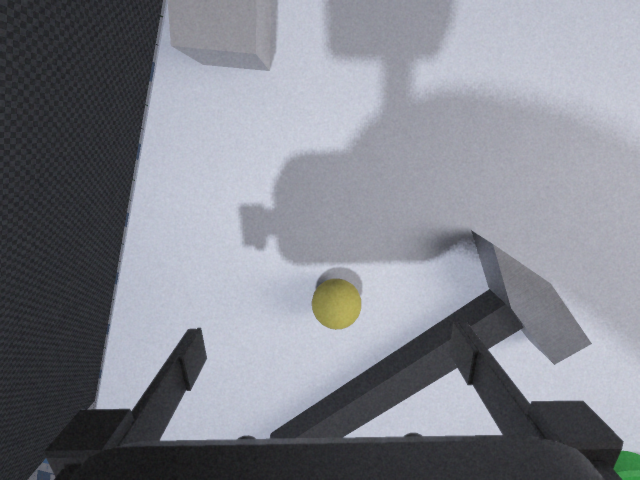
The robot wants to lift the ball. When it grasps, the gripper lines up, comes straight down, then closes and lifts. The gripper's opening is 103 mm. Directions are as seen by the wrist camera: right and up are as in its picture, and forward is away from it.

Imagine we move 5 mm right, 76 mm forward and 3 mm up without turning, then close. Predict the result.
It's held firmly, and lifts cleanly.
